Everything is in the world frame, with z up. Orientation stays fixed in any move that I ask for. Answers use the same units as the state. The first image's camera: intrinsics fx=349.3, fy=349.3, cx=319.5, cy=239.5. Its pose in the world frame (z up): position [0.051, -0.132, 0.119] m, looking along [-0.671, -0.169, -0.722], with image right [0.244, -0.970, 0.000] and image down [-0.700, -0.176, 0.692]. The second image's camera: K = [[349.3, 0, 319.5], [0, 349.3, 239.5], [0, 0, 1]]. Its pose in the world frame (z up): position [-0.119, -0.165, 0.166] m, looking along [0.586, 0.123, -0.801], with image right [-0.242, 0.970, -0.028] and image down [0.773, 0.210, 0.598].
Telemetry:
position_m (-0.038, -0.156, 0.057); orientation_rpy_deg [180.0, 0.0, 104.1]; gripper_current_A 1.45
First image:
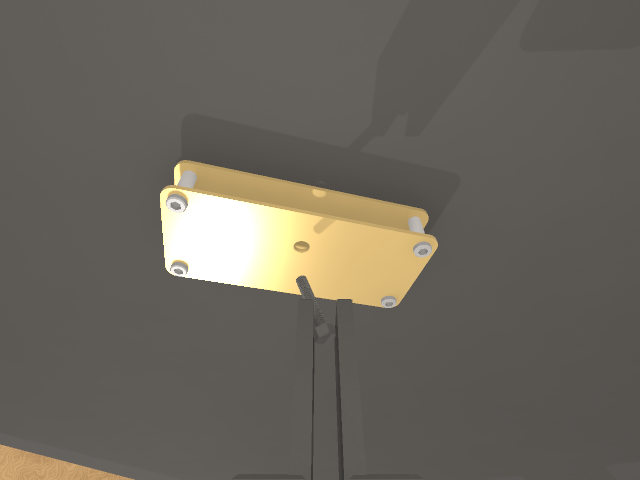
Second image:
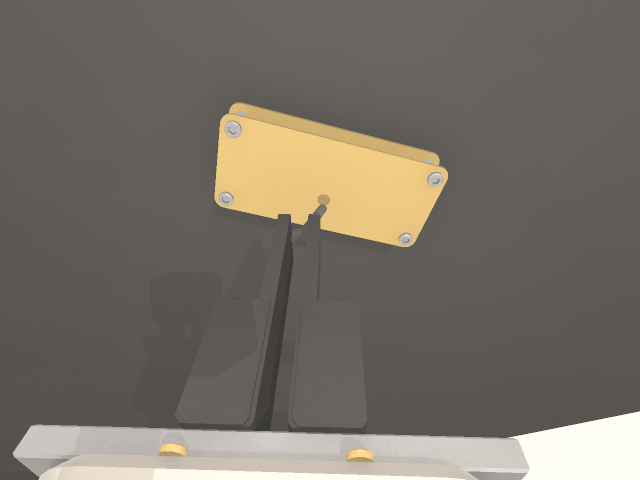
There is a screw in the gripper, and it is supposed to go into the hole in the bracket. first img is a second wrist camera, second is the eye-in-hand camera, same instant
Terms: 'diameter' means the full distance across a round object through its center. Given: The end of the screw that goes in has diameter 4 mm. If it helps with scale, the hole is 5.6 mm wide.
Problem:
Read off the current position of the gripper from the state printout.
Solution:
(-0.038, -0.156, 0.057)
